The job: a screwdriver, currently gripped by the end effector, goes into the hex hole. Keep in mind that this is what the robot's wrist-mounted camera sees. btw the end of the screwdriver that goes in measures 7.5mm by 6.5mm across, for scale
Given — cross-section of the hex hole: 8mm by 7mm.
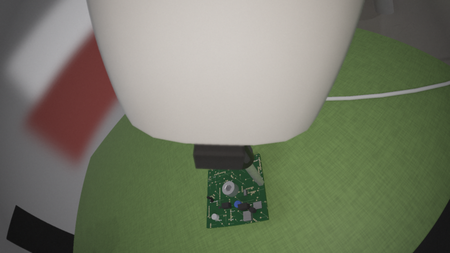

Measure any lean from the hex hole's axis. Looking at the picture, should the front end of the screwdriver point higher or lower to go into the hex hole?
higher

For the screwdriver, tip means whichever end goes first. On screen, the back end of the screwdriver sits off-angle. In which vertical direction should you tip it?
Down

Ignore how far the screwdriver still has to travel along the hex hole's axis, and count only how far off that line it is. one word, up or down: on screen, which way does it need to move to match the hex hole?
down

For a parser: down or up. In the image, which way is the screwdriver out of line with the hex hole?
up

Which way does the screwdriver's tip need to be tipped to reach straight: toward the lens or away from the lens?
Toward the lens, by 6°.

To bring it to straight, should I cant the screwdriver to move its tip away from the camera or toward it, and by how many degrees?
Tip toward the camera, 6°

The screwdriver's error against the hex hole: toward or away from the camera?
Toward

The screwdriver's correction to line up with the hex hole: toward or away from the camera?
Away

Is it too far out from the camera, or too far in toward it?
Too far in toward the camera, 32 mm.
